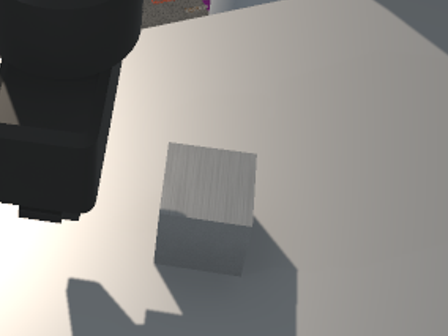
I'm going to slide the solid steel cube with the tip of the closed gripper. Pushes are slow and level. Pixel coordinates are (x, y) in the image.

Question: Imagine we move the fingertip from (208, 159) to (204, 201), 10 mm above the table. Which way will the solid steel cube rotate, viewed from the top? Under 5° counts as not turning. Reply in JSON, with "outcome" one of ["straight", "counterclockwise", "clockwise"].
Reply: {"outcome": "straight"}
